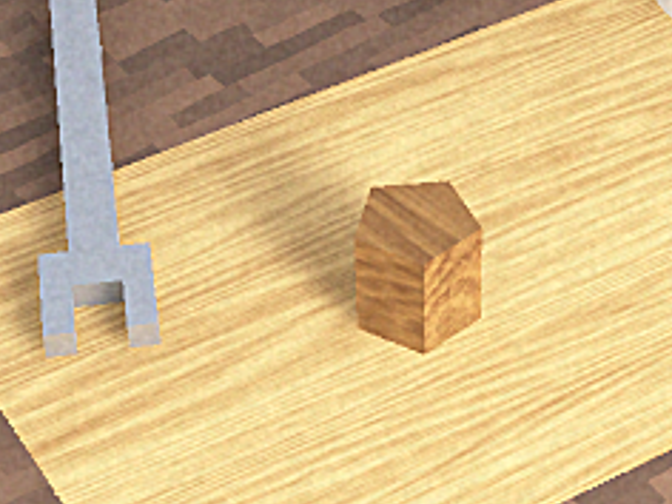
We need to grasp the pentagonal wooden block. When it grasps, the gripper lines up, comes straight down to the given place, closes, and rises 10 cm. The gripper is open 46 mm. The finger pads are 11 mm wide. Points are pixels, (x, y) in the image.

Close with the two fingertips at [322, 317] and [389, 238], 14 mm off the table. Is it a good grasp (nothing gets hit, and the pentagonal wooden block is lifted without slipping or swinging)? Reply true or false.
false
